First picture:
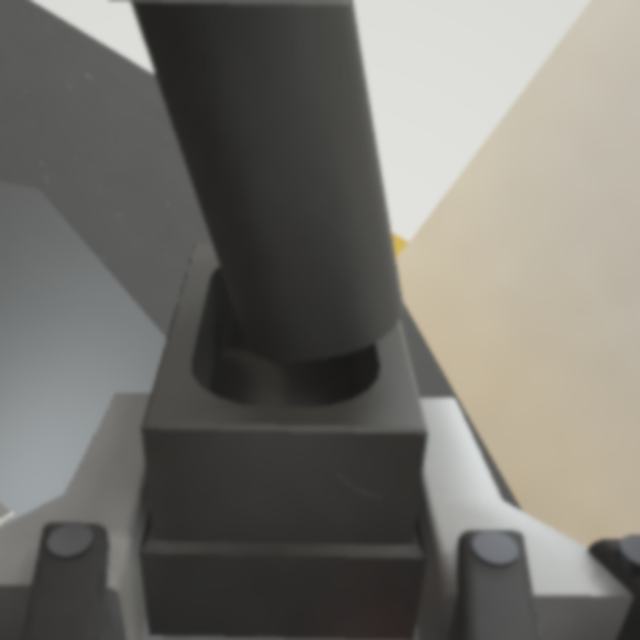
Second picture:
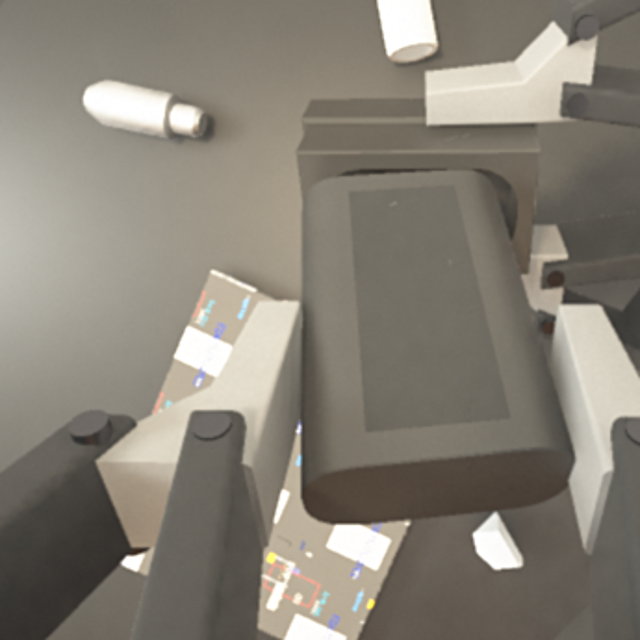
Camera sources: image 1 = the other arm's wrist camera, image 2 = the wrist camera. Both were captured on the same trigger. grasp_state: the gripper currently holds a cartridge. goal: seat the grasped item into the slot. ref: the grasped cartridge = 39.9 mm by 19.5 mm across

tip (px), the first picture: x=320, y=266
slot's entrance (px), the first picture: x=286, y=316
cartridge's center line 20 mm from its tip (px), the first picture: x=285, y=119
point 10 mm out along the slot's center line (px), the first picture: x=287, y=244
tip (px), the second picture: x=399, y=210
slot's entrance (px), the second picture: x=419, y=217
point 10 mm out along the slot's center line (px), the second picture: x=418, y=239
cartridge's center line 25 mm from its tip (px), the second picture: x=413, y=299
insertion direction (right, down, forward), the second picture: [0.02, -0.57, 0.82]
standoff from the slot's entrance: 6 mm
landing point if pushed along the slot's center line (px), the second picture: x=401, y=199
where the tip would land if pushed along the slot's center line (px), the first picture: x=318, y=304
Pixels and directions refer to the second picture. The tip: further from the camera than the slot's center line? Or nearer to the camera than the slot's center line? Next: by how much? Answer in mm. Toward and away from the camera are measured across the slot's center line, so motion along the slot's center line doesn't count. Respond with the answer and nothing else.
4 mm nearer
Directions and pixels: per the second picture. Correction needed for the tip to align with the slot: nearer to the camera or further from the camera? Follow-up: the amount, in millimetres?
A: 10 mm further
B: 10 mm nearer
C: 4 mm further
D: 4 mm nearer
C
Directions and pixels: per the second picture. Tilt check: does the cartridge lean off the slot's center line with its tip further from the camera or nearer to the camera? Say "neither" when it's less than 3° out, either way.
nearer
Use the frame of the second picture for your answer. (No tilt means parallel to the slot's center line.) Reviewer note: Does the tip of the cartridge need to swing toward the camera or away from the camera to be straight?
The tip needs to swing 14° away from the camera.
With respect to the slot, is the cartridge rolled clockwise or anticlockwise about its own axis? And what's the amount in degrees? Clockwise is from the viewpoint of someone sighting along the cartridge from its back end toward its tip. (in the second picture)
1° clockwise
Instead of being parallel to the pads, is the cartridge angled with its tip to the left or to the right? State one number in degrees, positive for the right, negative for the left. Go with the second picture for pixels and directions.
-8
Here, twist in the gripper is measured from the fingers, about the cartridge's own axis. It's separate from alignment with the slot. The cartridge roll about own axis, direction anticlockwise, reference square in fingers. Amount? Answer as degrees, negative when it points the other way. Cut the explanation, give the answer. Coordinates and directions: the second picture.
-1
